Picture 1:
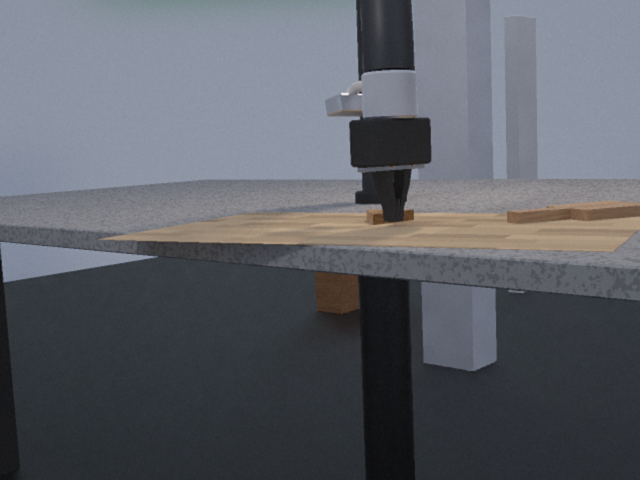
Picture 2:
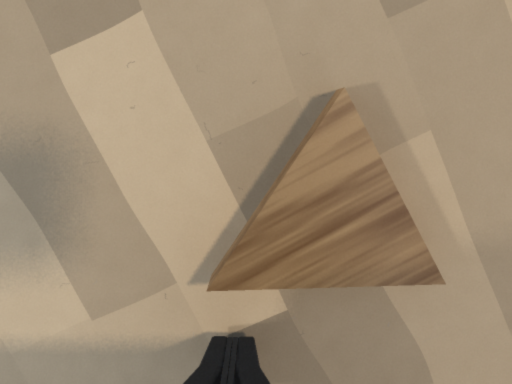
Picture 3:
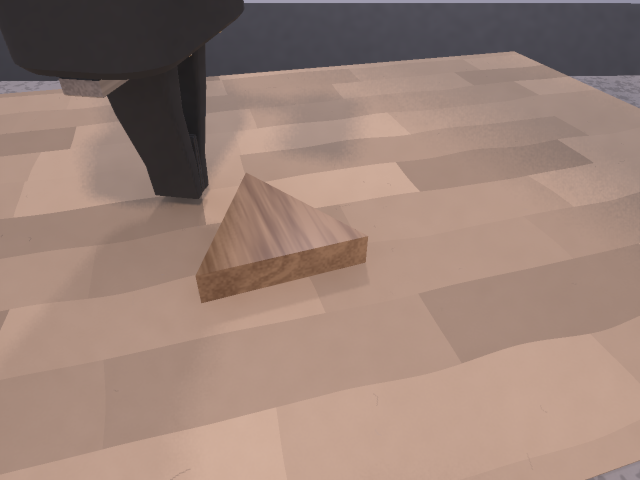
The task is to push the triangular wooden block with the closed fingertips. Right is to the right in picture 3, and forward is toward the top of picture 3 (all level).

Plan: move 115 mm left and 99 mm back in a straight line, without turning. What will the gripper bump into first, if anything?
The cutting board
